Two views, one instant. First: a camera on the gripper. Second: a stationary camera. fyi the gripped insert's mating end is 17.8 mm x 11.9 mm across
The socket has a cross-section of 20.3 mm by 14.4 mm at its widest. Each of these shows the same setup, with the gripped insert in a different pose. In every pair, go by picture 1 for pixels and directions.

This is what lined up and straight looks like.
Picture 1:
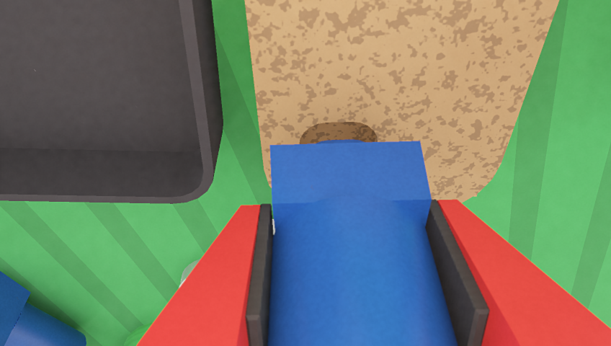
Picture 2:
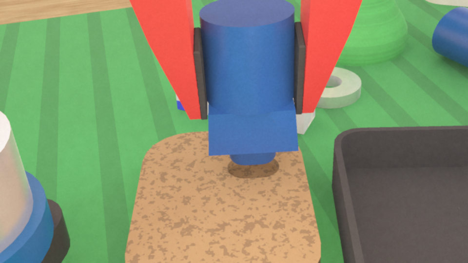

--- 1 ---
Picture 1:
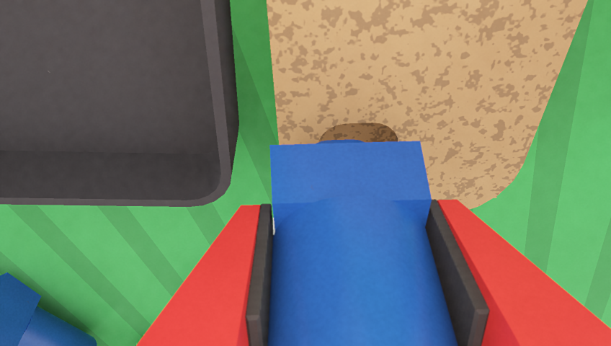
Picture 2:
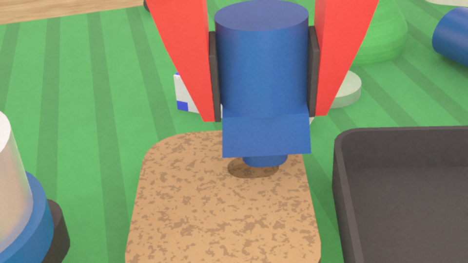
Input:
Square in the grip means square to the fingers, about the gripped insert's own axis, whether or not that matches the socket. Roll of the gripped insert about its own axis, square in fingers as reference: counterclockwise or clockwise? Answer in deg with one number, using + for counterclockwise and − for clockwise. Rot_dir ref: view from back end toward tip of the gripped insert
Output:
0.0
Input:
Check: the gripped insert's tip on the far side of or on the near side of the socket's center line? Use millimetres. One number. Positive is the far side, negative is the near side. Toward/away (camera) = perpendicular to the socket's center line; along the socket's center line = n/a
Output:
0
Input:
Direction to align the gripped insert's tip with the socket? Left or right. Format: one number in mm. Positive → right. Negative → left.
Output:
5
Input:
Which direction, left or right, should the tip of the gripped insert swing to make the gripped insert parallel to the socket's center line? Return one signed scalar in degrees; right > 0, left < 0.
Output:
0.0
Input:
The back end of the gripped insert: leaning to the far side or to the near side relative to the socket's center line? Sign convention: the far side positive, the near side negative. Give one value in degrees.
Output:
0.0
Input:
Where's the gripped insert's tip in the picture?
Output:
[339, 157]
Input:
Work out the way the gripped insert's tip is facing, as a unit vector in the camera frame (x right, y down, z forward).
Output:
[-0.02, -0.67, 0.74]
